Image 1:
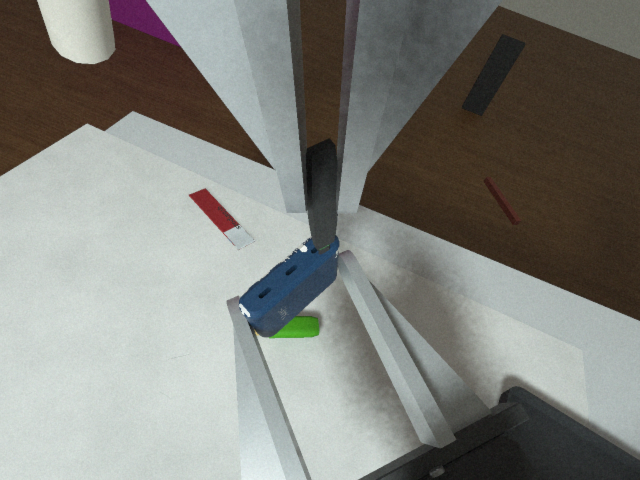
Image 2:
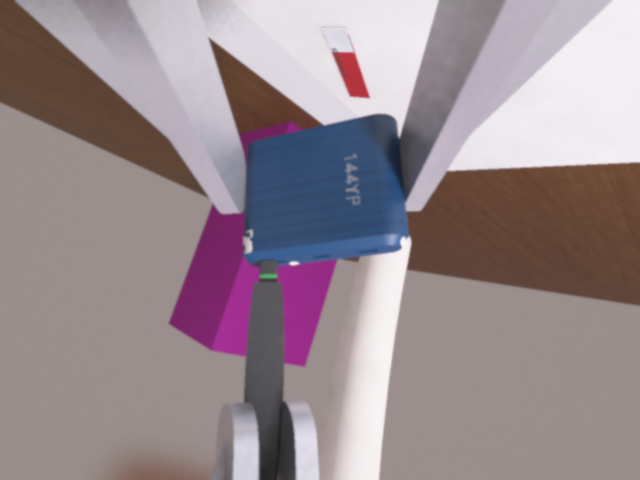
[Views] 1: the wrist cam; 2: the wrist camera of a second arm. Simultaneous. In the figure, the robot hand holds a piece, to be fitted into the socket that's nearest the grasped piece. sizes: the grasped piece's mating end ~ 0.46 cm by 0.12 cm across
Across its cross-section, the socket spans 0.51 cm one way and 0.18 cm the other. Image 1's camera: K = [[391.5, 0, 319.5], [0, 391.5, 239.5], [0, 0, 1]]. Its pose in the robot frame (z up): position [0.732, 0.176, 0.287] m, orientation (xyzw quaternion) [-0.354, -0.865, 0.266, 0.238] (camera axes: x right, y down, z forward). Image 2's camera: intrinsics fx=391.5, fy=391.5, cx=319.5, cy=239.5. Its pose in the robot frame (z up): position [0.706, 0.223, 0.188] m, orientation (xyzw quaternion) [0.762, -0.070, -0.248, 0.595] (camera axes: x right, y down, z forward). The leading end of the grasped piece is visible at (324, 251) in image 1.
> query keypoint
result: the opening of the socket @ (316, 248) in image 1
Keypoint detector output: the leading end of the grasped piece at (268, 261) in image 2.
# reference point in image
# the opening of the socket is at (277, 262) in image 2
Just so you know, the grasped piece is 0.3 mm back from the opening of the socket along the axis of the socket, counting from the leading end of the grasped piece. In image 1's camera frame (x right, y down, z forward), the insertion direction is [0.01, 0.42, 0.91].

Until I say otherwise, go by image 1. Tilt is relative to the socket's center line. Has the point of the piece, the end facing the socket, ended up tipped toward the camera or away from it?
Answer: Toward the camera
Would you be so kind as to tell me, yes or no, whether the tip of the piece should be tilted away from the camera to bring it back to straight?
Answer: Yes
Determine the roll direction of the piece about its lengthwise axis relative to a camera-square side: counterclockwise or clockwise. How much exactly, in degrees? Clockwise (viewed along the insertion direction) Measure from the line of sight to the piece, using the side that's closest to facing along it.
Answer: counterclockwise, 30°
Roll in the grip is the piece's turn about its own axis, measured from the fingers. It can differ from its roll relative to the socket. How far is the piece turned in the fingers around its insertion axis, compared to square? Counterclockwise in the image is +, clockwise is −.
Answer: 32°
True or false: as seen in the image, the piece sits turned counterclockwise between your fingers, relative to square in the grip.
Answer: True
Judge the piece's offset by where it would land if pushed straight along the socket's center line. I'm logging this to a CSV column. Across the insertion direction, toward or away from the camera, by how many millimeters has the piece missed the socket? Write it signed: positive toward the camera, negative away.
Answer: 1.3
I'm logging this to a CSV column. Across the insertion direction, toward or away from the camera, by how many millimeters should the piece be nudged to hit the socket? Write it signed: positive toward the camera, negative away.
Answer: -1.3
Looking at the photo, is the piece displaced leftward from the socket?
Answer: No
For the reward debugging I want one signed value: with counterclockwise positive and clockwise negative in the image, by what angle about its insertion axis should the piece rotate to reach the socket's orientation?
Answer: 12°
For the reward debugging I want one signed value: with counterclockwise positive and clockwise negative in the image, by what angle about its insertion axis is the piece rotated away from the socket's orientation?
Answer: -12°
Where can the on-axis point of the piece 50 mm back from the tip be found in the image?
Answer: (321, 152)
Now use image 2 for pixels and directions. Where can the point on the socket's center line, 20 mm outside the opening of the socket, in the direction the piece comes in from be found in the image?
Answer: (276, 340)
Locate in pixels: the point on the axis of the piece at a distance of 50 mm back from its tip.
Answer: (261, 476)
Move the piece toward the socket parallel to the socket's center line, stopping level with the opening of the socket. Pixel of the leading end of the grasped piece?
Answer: (268, 260)
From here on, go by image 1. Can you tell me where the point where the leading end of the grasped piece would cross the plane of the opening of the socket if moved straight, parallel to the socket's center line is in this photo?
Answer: (324, 251)
